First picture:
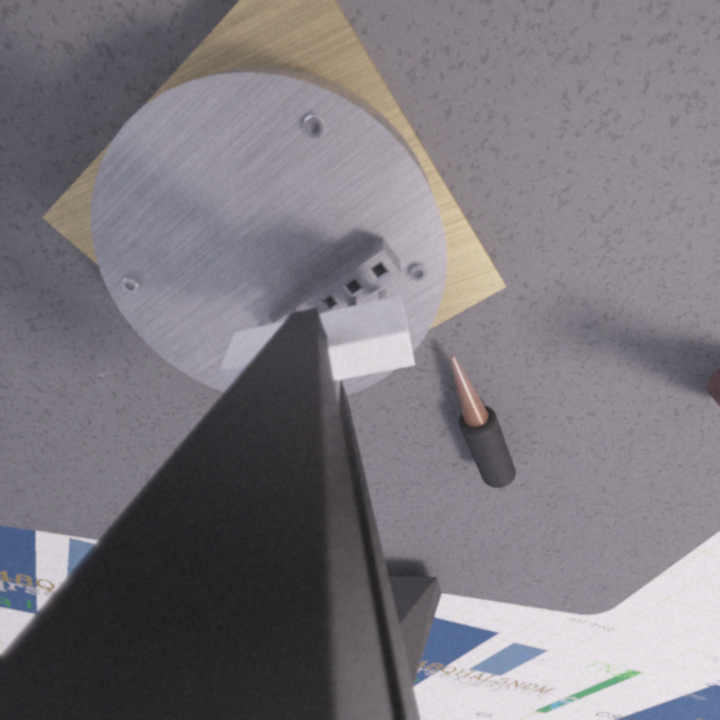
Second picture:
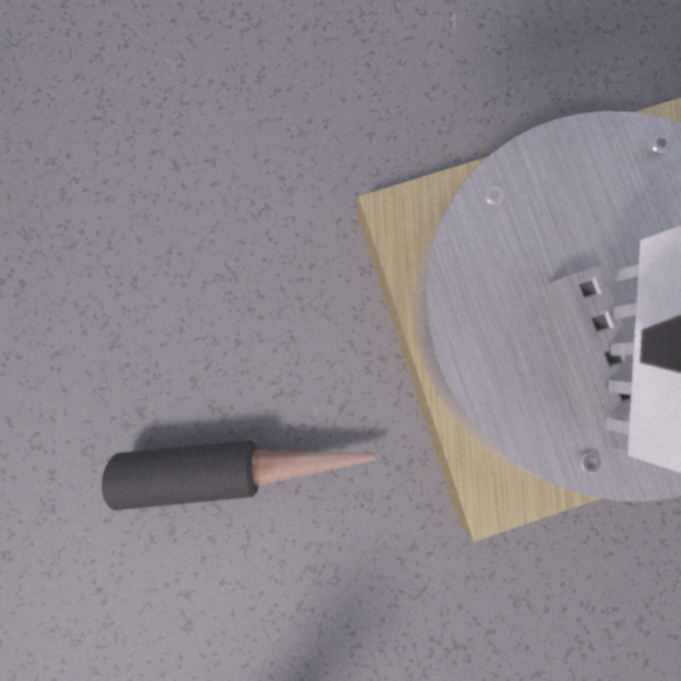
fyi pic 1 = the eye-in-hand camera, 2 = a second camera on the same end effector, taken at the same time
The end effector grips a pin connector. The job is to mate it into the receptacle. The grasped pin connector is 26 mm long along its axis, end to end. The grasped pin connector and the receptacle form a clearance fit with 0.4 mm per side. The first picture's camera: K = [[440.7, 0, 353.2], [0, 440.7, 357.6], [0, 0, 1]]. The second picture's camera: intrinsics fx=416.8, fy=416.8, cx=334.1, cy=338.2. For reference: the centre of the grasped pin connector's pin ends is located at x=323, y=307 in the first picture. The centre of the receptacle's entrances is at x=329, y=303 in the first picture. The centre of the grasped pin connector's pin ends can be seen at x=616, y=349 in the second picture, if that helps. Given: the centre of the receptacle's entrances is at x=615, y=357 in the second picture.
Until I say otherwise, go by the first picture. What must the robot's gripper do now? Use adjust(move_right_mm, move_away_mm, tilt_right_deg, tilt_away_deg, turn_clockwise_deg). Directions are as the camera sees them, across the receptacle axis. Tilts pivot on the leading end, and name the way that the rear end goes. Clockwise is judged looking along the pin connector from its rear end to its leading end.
adjust(1.3, -0.9, -2, 2, -23)
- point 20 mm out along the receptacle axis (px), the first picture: x=322, y=348
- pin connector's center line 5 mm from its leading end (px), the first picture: x=322, y=317
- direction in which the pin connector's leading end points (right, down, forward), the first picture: [0.00, -0.58, 0.81]
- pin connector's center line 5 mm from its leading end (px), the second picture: x=633, y=349
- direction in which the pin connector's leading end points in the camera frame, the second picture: [-0.02, 0.04, 1.00]
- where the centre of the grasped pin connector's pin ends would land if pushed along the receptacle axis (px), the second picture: x=613, y=349
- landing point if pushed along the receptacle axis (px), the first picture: x=323, y=305
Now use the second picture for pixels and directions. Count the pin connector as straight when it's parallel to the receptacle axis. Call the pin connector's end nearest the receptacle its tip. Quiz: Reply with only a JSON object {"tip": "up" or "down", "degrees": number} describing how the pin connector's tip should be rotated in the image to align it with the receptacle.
{"tip": "down", "degrees": 2.4}
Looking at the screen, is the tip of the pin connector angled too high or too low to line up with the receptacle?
Too high
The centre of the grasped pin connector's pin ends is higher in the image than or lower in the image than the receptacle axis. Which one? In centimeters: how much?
0.2 cm higher
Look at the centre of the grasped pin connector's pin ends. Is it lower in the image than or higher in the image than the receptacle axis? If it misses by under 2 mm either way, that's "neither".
neither
